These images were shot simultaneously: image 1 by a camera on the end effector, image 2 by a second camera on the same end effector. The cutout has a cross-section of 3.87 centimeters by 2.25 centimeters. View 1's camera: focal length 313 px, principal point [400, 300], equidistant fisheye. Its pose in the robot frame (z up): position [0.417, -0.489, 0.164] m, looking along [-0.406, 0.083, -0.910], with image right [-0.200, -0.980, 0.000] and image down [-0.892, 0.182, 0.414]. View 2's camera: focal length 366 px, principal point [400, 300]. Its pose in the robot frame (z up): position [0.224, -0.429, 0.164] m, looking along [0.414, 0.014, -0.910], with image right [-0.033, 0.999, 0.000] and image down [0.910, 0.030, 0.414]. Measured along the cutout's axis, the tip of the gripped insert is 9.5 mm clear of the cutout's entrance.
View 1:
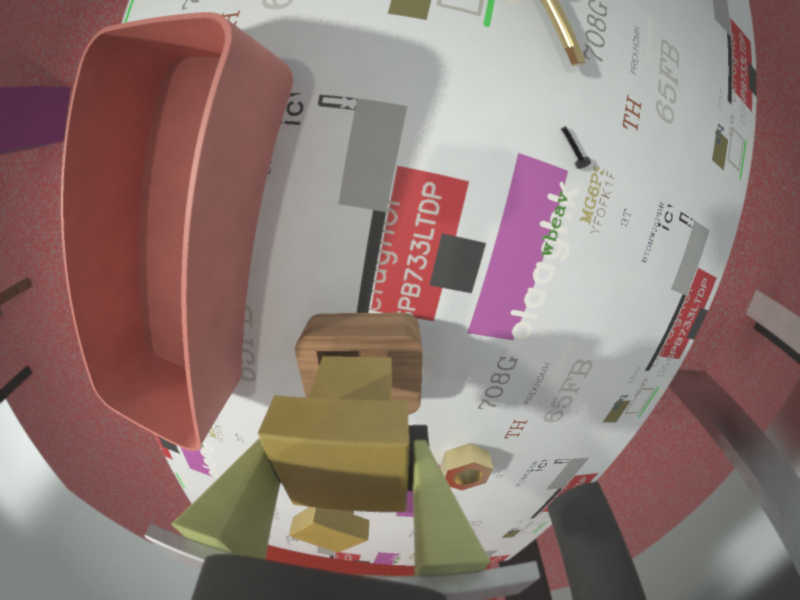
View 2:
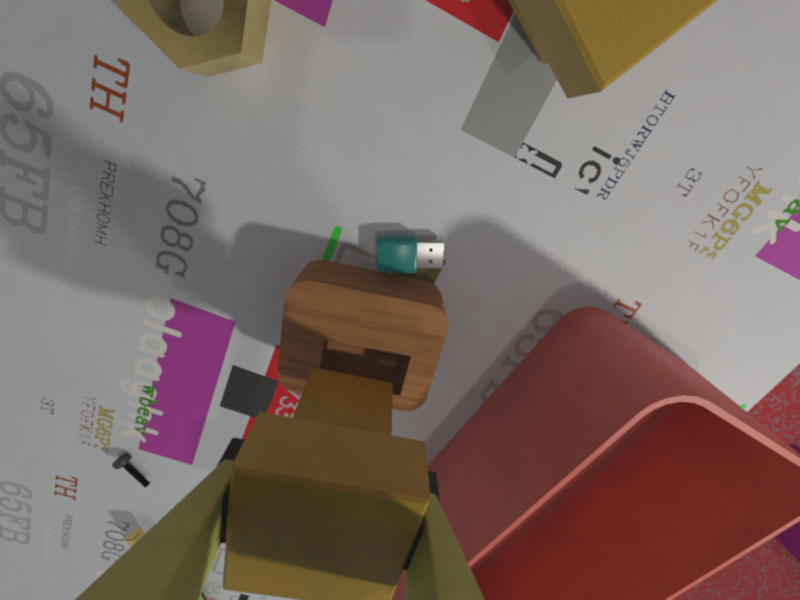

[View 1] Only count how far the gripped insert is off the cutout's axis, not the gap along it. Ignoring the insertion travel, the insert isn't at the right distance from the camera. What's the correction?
Move it farther from the camera.
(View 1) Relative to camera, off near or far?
Near
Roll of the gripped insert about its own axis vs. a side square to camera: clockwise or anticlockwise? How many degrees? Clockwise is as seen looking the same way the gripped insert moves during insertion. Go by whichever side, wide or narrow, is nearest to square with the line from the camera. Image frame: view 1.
12° anticlockwise
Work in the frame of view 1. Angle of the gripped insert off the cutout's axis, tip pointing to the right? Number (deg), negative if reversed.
0
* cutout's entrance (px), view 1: [353, 367]
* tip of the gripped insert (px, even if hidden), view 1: [358, 369]
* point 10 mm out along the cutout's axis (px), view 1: [350, 379]
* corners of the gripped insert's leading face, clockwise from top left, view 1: [325, 356], [389, 357], [389, 382], [329, 380]
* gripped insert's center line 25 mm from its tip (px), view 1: [352, 403]
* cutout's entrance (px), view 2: [363, 368]
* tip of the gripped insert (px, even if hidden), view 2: [349, 390]
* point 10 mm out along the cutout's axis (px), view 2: [361, 382]
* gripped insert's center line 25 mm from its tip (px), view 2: [340, 433]
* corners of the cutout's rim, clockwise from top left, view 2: [324, 339], [411, 356], [400, 395], [317, 381]
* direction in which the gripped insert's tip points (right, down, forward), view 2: [-0.01, -0.40, 0.92]
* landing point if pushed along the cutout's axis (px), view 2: [351, 377]
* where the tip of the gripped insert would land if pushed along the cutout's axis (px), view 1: [360, 359]
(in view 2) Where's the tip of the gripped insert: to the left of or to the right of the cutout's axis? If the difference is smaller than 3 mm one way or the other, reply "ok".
left
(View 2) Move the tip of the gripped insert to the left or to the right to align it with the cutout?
right
